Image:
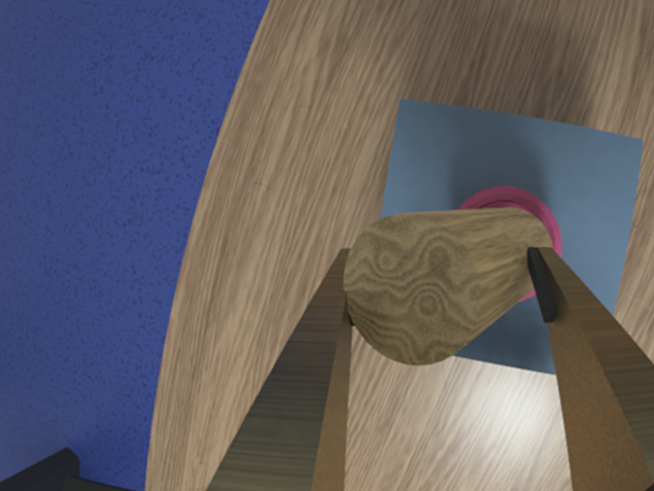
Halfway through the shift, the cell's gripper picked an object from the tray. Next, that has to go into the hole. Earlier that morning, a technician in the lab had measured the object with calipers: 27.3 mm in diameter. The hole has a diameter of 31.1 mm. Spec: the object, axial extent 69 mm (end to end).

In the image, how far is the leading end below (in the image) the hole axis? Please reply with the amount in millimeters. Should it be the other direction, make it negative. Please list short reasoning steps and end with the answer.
Leading end at (509, 251), hole at (504, 246)
Gap along the axis ≈ 11.7 mm
Pushed straight in, it lands at (508, 248)
Its miss has a component of 2.5 px toward the bottom of the picture
Scale that way ≈ 2.97 px/mm
Offset = 2.5 / 2.97 = 0.8 mm
=> 0.8
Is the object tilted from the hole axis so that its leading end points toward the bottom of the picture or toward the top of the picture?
up
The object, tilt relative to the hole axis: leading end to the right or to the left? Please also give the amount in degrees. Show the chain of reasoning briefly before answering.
Leading end at (509, 251)
50 mm back along its center line: (448, 275)
If it were straight, that would be at (516, 271)
The difference has a component of 68.4 px to the left
At about 4.82 px/mm, that's 68.4 / 4.82 = 14.2 mm
Its rear end leans asin(14.2 / 50) = 16° that way, so its leading end points to the right
=> 16° right
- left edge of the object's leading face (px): (468, 249)
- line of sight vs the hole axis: 4°
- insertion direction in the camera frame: [0.21, -0.08, 0.97]
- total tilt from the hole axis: 17°
